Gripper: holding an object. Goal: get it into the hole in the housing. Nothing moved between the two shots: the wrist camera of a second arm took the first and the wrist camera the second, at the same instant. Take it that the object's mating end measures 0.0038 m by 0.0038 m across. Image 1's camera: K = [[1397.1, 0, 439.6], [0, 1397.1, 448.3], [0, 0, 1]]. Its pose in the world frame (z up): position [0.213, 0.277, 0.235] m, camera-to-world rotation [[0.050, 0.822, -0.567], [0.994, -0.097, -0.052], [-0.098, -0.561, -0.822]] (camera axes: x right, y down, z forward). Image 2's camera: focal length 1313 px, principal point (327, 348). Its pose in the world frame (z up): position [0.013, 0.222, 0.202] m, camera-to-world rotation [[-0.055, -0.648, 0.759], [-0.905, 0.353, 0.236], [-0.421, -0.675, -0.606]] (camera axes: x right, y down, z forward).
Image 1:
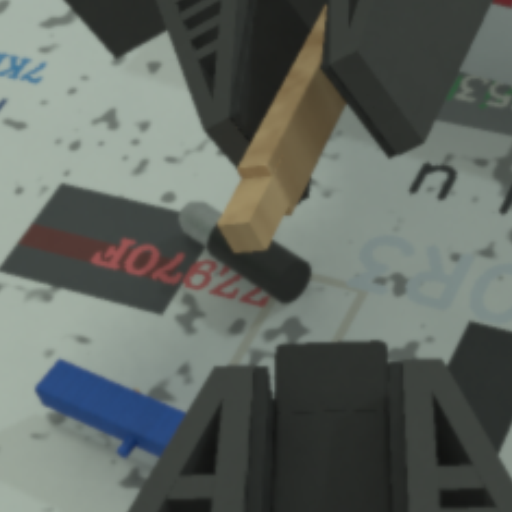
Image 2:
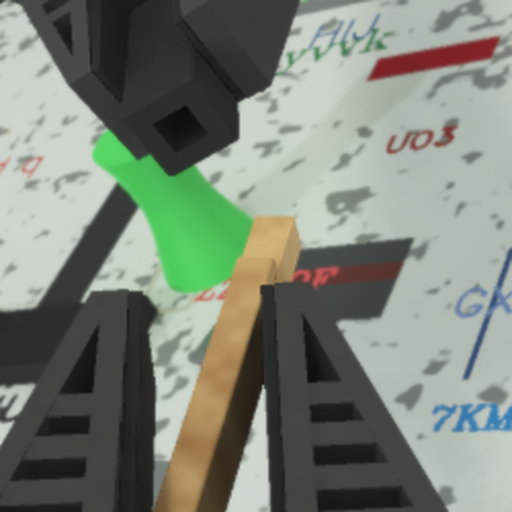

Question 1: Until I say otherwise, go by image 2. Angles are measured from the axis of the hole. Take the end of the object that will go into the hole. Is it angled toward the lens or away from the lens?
Toward the lens

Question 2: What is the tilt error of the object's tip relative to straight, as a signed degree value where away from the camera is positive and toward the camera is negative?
-11°

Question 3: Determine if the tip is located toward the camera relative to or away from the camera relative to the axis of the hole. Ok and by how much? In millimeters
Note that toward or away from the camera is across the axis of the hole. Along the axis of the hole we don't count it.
toward, 1.9 mm

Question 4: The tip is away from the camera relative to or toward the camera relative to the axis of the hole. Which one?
toward

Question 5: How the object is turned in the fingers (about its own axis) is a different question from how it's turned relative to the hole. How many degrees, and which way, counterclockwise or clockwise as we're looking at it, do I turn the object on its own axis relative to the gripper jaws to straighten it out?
10 degrees clockwise

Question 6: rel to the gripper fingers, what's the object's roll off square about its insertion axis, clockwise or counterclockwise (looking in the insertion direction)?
counterclockwise

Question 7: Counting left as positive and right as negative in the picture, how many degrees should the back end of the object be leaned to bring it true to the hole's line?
-15°

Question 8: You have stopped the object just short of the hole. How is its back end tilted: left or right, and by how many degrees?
Left, 15°

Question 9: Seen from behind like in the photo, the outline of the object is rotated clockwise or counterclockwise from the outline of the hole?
clockwise

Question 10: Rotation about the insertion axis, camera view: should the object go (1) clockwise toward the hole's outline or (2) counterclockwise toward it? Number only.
2

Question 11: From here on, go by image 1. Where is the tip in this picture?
(241, 237)

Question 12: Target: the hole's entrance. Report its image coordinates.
(334, 374)

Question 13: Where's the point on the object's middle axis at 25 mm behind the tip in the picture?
(321, 81)

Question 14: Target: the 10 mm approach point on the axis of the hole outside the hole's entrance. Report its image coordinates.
(333, 290)

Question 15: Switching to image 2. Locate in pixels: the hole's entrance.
(180, 129)

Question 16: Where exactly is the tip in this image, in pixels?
(279, 229)

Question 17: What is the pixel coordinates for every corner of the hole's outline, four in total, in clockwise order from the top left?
(152, 124), (185, 105), (209, 134), (175, 153)

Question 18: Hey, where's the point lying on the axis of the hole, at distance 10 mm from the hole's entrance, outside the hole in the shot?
(179, 182)

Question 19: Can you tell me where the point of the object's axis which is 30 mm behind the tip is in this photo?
(197, 491)

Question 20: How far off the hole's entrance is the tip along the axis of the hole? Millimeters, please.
20.8 mm

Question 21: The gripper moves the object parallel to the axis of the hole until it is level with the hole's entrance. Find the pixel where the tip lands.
(272, 113)

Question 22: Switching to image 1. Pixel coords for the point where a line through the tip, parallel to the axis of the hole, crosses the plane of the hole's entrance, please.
(233, 403)

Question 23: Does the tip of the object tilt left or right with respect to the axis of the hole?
left
